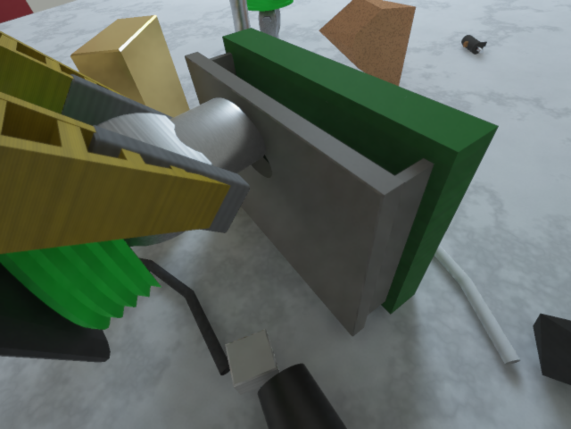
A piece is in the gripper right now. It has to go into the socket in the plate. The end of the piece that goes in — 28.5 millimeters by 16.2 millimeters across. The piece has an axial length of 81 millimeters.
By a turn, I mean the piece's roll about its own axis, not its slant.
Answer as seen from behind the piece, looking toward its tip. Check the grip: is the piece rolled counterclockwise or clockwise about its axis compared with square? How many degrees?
24 degrees clockwise

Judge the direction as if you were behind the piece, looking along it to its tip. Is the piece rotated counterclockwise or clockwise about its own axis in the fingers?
clockwise

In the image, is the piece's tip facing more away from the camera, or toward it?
away

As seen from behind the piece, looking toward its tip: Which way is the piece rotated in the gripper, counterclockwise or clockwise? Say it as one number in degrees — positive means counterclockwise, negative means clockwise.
-24

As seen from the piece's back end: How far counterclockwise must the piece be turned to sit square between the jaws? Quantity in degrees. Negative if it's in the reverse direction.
24
